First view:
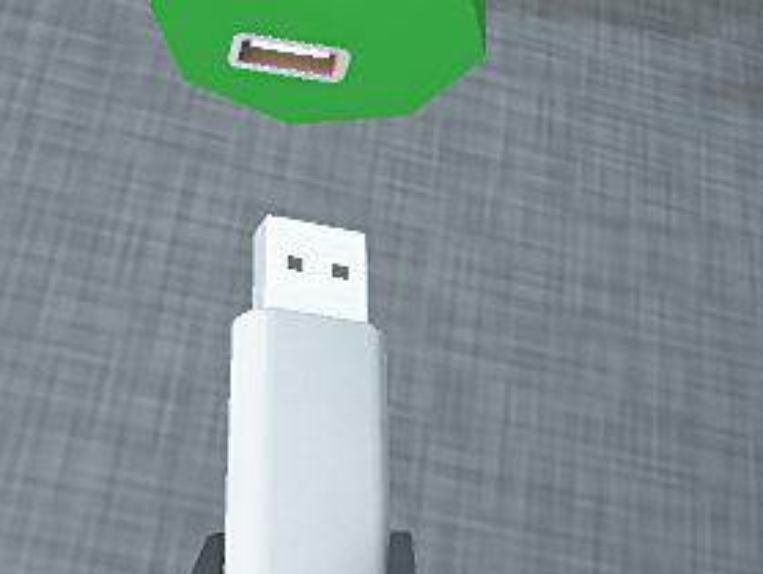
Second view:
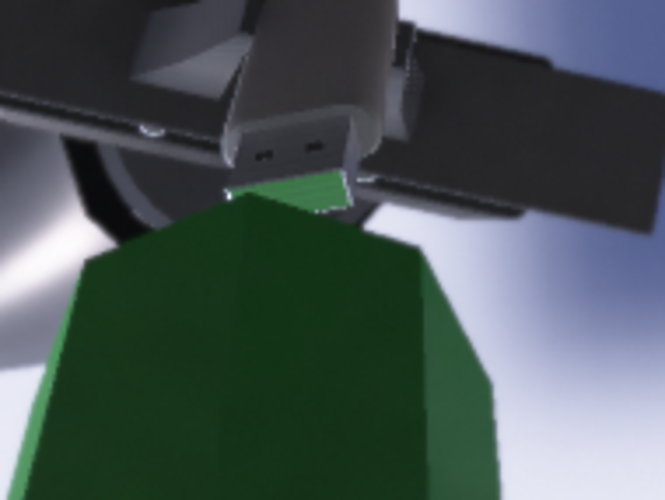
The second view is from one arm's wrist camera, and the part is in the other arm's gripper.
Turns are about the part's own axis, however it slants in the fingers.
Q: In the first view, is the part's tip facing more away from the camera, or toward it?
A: Away
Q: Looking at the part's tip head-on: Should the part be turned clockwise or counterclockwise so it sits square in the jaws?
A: Clockwise
